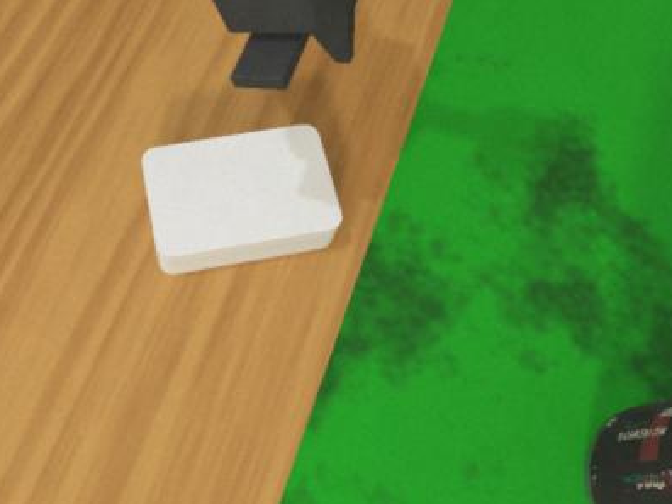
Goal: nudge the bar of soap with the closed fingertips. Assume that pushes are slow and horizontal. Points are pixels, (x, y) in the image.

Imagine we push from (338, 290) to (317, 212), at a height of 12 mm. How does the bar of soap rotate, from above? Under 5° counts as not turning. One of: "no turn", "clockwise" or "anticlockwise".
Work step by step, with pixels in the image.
In the image, it goes mostly up.
The center of mass is at (238, 198).
The push's line passes right of the center of mass.
Pushing up, right of the center of mass, turns it counterclockwise.
Answer: anticlockwise
